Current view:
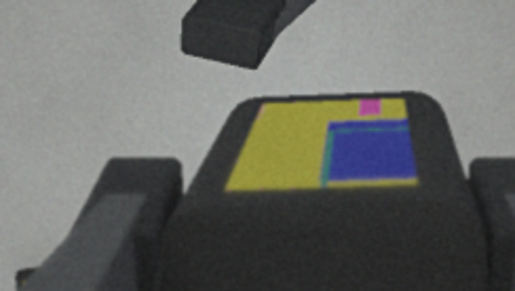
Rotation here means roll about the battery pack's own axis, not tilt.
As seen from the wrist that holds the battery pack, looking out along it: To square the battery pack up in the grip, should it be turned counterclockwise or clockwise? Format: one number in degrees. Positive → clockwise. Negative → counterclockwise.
+3
